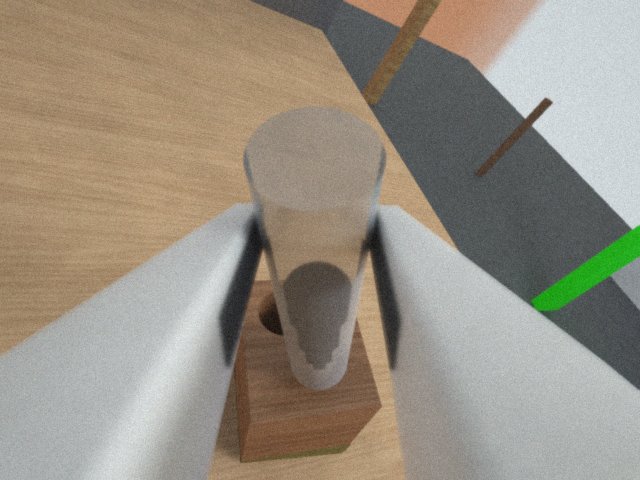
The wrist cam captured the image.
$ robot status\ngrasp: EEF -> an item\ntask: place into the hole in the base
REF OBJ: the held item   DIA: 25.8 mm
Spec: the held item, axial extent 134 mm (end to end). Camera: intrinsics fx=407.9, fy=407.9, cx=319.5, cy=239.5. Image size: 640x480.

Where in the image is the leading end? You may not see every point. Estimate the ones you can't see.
(318, 361)
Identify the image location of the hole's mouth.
(284, 312)
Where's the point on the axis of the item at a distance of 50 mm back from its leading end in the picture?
(318, 321)
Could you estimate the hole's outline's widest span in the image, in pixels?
52 px
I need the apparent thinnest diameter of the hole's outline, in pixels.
45 px
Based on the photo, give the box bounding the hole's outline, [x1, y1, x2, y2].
[258, 290, 310, 335]
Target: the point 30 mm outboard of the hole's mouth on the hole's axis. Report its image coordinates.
(293, 278)
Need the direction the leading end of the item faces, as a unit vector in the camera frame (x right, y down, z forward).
[0.00, 0.53, 0.85]
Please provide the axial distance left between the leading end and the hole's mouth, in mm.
10 mm
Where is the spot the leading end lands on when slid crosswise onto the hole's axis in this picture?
(287, 302)
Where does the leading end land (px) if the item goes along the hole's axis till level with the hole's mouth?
(315, 370)
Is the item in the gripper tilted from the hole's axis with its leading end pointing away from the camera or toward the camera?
away
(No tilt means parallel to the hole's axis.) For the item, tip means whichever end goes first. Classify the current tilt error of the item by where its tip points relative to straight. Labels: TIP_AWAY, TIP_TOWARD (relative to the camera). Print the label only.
TIP_AWAY
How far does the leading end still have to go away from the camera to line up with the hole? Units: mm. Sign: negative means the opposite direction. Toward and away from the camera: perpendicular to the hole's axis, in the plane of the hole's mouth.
25
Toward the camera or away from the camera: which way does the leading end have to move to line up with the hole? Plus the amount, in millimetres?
away, 25 mm
